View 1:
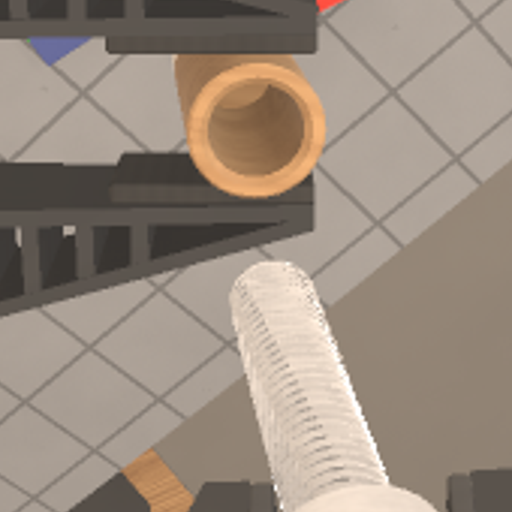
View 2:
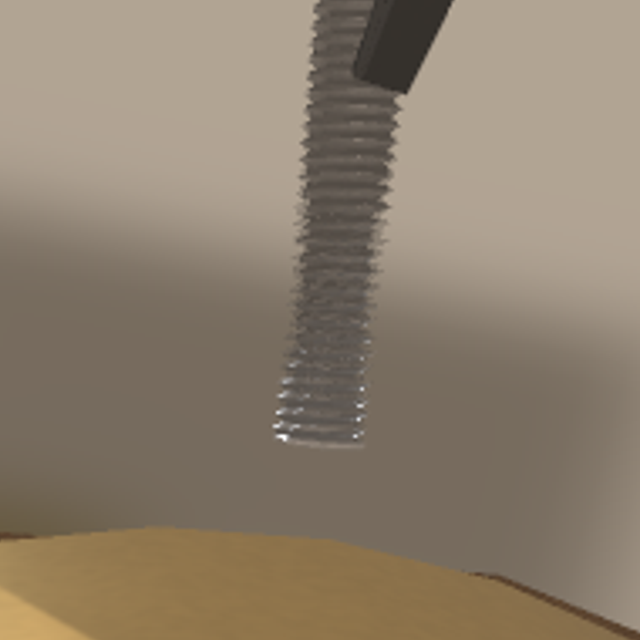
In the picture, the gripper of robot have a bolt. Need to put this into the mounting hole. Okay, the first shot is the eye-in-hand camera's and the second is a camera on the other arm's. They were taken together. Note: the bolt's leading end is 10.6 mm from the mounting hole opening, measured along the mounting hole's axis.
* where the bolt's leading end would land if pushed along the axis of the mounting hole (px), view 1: (260, 261)
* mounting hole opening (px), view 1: (257, 132)
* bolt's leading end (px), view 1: (271, 296)
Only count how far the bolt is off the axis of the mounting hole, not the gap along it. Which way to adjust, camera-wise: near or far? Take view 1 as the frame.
Near.
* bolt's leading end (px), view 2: (318, 444)
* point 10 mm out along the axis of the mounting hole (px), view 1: (267, 158)
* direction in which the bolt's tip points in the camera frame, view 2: [-0.08, 0.98, 0.19]
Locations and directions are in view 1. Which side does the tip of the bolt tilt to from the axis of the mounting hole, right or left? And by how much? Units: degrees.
0 degrees
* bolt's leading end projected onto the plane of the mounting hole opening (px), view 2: (315, 544)
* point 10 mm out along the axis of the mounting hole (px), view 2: (160, 449)
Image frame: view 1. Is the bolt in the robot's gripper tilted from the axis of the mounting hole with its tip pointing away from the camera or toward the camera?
toward
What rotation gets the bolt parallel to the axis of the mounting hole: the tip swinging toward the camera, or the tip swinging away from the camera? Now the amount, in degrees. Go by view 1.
away, 4 degrees
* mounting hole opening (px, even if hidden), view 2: (159, 544)
